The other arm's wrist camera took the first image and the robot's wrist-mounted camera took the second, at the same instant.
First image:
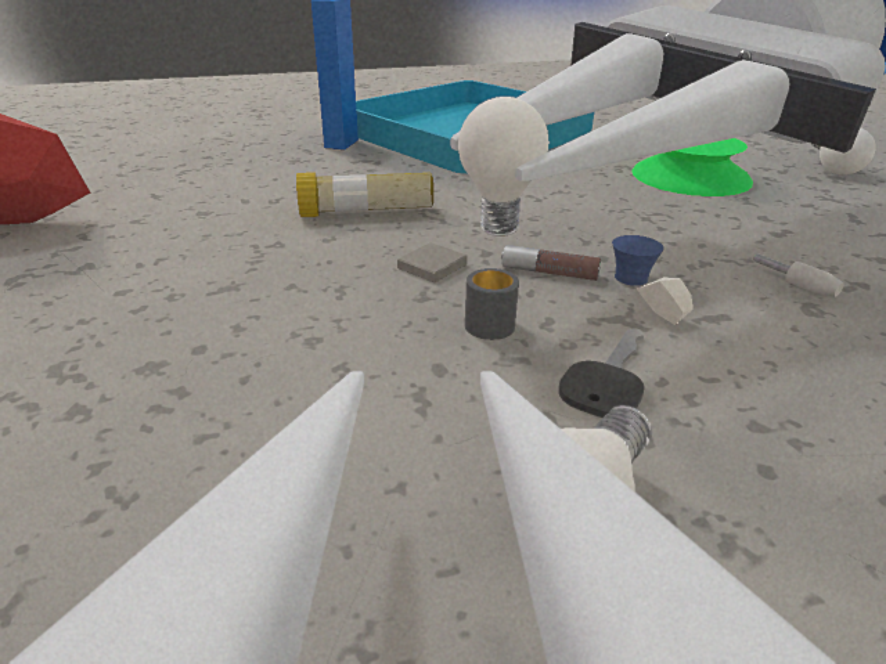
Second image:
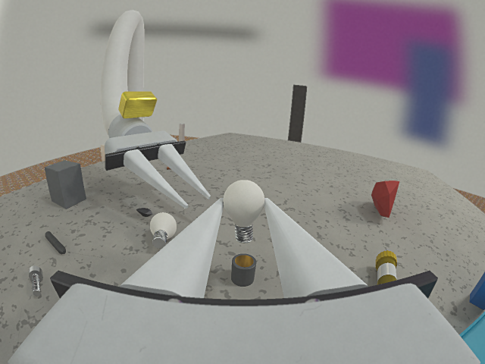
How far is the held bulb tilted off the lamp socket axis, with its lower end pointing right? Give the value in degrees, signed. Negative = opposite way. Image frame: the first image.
1.4

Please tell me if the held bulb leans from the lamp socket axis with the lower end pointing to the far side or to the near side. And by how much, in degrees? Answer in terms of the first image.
7.1° to the far side

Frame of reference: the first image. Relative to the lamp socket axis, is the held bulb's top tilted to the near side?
Yes
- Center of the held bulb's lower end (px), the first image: [499, 227]
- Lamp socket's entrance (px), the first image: [492, 279]
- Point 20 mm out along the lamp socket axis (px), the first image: [495, 231]
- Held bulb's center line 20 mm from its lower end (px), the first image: [501, 176]
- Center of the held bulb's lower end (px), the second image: [243, 239]
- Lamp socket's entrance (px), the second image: [244, 260]
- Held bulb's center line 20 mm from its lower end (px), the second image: [243, 215]
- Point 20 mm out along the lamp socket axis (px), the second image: [246, 241]
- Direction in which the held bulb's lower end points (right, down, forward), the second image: [0.00, 0.97, 0.25]
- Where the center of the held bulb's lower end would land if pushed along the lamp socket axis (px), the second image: [242, 260]
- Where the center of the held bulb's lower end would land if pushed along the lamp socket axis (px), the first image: [496, 281]

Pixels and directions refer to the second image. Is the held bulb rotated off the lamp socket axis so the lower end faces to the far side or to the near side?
Near side
